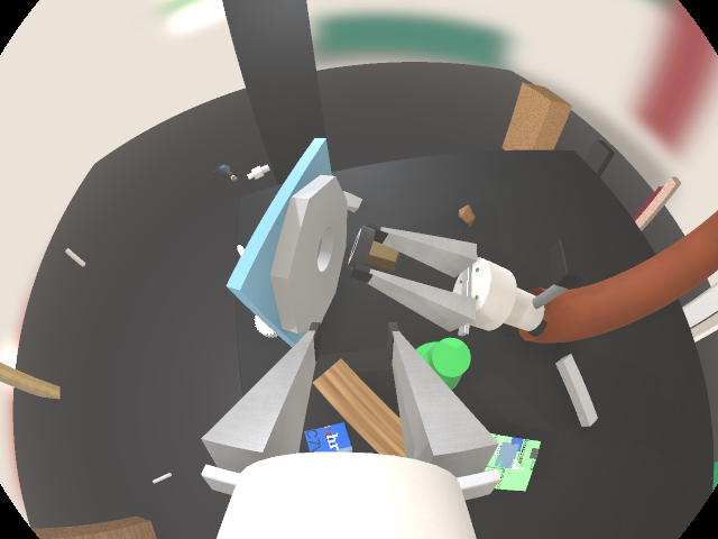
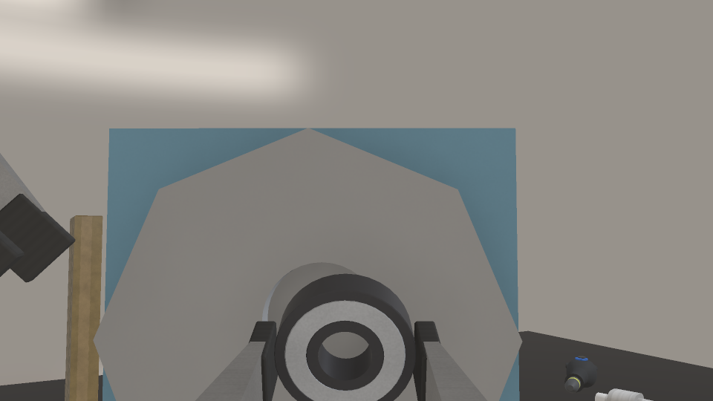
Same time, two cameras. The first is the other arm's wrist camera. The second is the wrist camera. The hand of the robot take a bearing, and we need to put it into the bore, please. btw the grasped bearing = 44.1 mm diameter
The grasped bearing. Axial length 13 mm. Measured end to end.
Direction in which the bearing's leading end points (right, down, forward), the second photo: [0.00, -0.25, 0.97]
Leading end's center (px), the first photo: (354, 246)
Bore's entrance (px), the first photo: (325, 249)
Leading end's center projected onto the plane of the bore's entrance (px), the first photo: (329, 241)
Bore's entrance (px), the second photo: (321, 322)
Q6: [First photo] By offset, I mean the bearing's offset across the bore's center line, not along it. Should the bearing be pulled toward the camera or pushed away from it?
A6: pulled
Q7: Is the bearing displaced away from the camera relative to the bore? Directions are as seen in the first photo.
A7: Yes
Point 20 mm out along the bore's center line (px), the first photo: (345, 252)
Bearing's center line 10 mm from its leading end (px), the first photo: (364, 249)
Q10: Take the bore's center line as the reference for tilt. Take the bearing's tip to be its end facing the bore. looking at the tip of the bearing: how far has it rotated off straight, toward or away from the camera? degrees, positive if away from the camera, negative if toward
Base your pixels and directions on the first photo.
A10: -15°
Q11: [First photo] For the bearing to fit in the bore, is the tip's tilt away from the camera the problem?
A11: No
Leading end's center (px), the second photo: (345, 335)
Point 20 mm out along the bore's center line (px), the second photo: (317, 330)
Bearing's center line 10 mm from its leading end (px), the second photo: (345, 350)
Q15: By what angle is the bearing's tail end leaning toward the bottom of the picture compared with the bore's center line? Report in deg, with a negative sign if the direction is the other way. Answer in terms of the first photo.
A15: 9
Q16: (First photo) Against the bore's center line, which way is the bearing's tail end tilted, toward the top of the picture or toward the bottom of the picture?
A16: Down
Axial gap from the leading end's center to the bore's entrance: 26.8 mm
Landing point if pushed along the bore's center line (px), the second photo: (347, 323)
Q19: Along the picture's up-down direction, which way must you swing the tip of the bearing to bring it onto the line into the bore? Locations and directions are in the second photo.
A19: Downward
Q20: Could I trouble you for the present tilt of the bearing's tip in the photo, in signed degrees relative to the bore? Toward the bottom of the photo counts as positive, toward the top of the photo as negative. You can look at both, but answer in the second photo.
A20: -18°
